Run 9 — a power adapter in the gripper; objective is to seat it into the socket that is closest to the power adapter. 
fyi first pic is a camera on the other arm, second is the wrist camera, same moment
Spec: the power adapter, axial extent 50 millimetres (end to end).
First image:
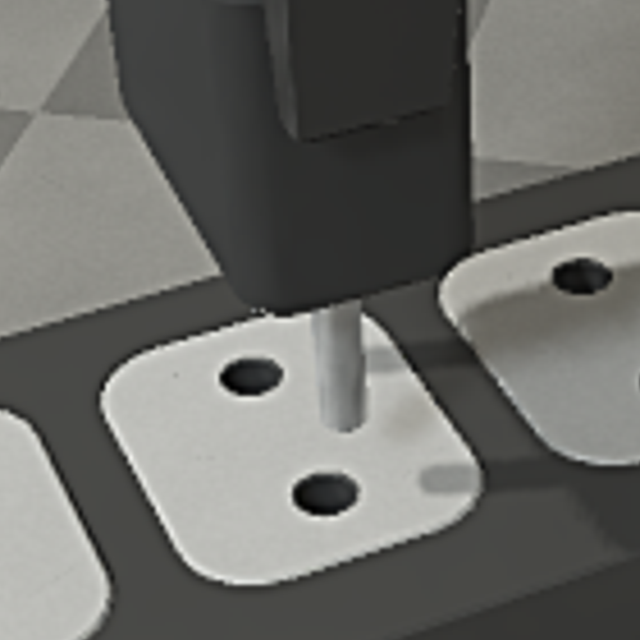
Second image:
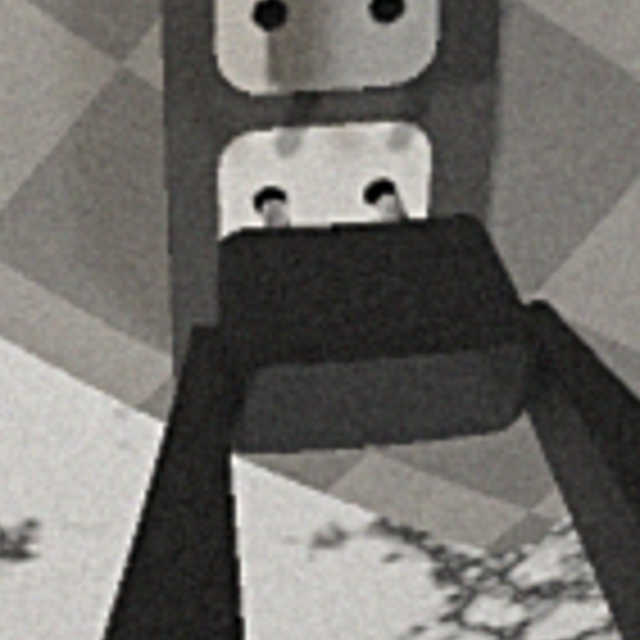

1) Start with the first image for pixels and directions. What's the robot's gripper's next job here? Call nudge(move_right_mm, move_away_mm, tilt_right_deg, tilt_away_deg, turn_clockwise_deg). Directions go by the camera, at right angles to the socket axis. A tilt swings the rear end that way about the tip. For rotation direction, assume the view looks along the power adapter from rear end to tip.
nudge(-2.5, -0.8, 0, 0, -2)
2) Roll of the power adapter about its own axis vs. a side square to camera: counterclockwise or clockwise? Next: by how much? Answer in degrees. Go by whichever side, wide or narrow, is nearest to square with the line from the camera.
Counterclockwise, 17°
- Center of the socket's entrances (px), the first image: (287, 433)
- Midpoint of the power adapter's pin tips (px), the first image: (307, 360)
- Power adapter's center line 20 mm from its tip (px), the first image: (290, 175)
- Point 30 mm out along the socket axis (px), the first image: (259, 159)
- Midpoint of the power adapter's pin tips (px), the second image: (332, 207)
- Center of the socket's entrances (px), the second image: (325, 197)
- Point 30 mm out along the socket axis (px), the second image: (352, 296)
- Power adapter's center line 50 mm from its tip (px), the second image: (385, 403)
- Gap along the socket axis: 7.6 mm
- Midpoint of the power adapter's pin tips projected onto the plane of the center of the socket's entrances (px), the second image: (326, 184)
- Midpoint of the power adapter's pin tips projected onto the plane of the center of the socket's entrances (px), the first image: (313, 425)
